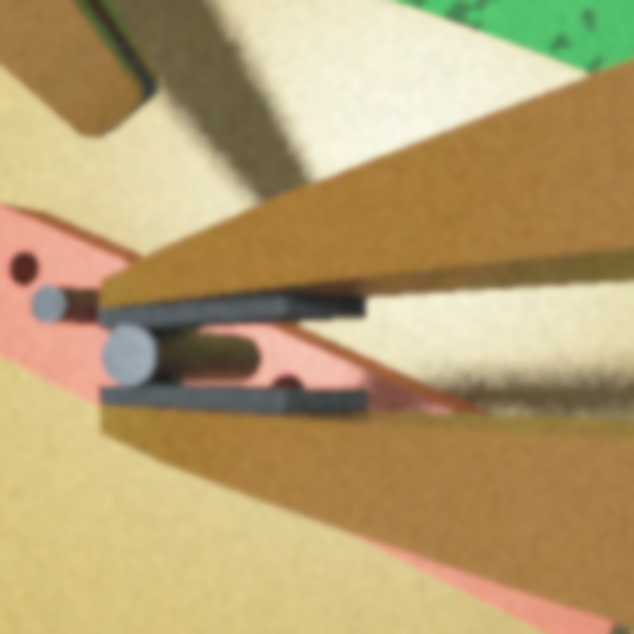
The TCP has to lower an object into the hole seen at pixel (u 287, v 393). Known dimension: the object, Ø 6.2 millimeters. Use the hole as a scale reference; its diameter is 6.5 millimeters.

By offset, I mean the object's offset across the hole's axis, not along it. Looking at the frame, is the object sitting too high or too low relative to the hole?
Too high

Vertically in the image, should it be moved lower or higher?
Lower

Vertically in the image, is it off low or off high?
High

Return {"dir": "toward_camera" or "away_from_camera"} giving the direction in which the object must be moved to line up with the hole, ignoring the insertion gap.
{"dir": "away_from_camera"}

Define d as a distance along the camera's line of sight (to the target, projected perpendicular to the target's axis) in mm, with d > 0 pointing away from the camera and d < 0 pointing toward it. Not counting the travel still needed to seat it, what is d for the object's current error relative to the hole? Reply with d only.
-7.5
